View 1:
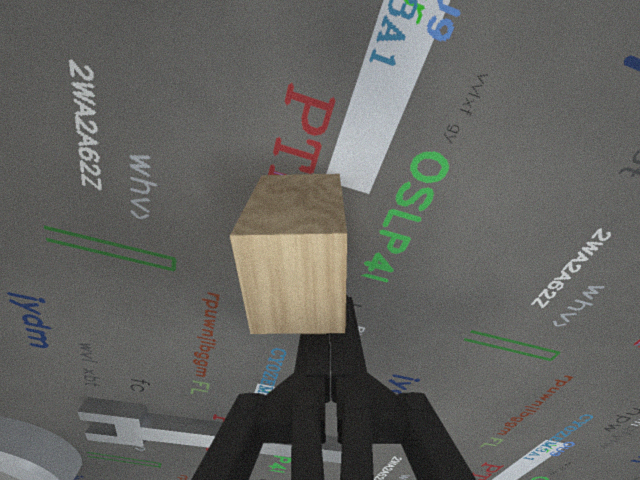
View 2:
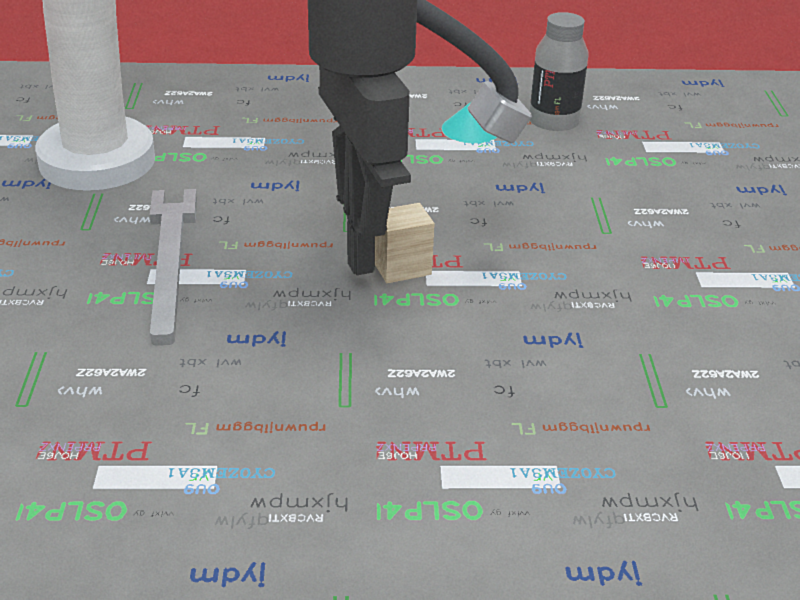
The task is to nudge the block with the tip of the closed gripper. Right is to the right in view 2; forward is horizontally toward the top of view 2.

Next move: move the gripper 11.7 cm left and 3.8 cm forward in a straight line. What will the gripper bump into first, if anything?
Nothing
